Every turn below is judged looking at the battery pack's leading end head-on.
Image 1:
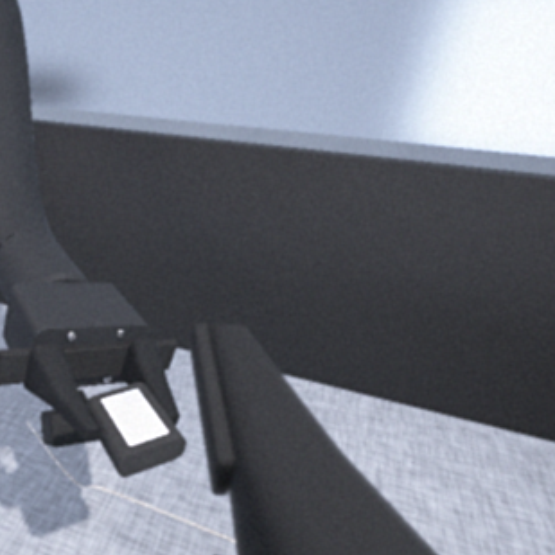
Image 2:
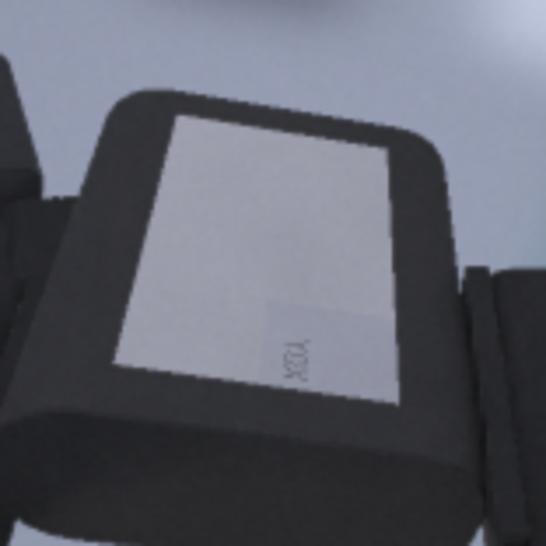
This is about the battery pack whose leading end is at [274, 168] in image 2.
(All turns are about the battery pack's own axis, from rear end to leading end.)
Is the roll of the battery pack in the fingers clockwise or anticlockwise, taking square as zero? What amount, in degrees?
12.5 deg anticlockwise

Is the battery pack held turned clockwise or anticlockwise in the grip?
anticlockwise

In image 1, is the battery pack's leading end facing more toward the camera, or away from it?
toward
